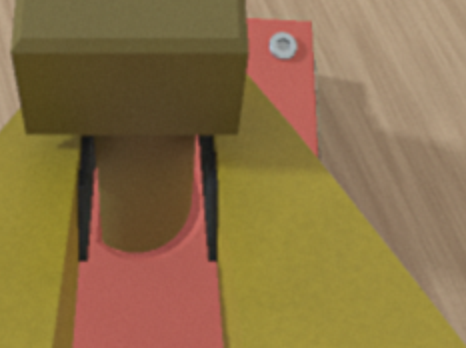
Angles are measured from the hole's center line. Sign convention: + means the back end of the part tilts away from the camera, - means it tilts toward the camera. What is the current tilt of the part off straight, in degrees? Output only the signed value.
+6

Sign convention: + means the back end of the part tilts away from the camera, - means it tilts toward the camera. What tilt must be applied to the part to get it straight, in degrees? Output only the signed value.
-6

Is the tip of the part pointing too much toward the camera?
Yes

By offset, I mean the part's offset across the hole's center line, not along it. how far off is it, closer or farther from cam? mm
closer, 4 mm

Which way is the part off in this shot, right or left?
It's off to the left.

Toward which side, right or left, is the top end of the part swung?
left

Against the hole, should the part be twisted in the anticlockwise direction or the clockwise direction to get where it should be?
clockwise

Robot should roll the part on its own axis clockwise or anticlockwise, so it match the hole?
clockwise
